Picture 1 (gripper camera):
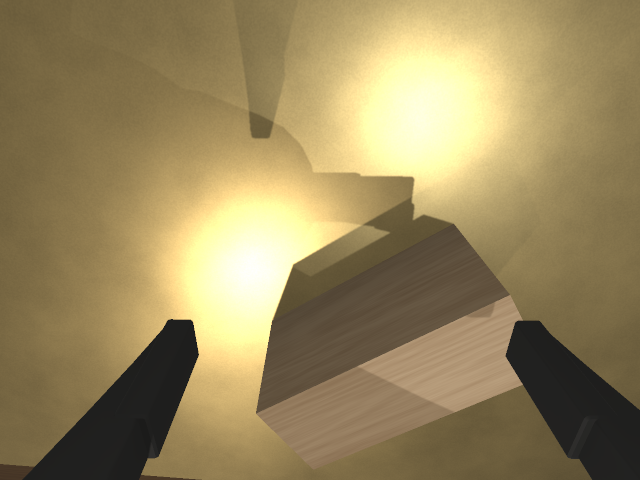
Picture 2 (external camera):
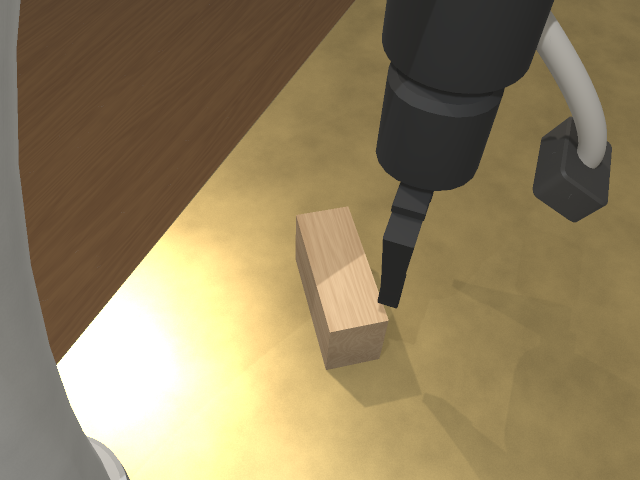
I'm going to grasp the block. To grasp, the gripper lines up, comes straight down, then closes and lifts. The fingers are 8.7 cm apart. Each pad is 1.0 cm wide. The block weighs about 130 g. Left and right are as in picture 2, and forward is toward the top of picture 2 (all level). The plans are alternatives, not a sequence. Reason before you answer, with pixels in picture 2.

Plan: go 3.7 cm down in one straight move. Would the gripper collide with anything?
Path of the gripper's tip: [406, 246] to [398, 276]
Height above the table: 7.2 cm to 3.4 cm
After 1.6 cm, a finger hits the block at [385, 310].
Answer: Yes.

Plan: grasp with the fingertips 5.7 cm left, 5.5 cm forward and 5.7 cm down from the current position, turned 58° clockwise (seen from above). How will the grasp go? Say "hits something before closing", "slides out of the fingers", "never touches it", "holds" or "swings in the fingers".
Open fingertips: [265, 239] and [371, 223]
Their height above the table: 1.5 cm
Way in: clear.
Between the pads: nothing. They close 0.6 cm to the side of it.
Answer: never touches it

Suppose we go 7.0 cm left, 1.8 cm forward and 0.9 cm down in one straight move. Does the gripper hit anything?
Path of the gripper's tip: [406, 246] to [304, 230]
Height above the table: 7.2 cm to 6.3 cm
Nothing is in the way.
Answer: No.

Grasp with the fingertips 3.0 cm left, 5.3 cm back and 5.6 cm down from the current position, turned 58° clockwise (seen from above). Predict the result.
Open fingertips: [297, 365] and [417, 342]
Their height above the table: 1.6 cm
Way in: clear.
The fingers overlap it by 4.0 cm from their tips.
Width at the pads: 3.9 cm
Once gripped, the pads press on it head-on.
Weight: about 130 g
Center of mass: [337, 286], 4.9 cm horizontally from the middle of where it's gripped
The pads can hold that.
Answer: It's held firmly, and lifts cleanly.

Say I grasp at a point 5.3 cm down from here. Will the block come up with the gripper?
Open fingertips: [380, 336] and [410, 244]
Their height above the table: 1.9 cm
Way in: a finger hits the block at [385, 311].
Answer: No
